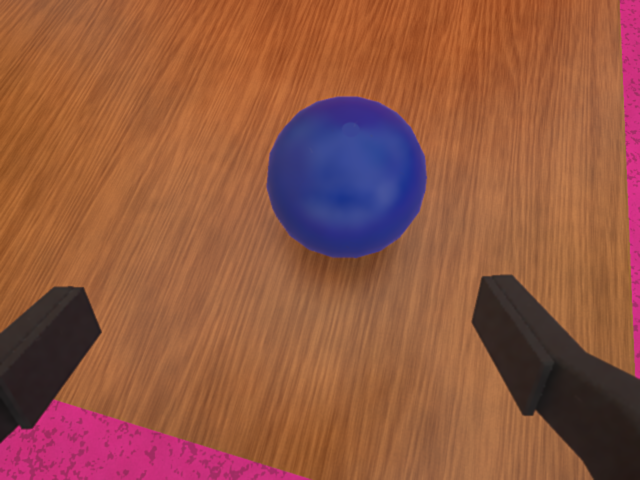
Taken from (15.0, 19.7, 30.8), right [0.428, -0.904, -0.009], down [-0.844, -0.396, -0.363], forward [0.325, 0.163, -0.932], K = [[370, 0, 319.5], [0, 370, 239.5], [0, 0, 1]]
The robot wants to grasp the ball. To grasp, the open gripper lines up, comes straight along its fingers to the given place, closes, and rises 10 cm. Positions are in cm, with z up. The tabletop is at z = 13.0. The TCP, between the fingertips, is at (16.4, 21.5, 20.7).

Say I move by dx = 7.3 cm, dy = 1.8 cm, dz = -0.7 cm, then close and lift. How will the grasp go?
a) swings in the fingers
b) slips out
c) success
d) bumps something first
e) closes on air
b

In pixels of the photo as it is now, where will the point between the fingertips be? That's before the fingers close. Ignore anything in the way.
(335, 106)

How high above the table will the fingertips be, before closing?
7.0 cm
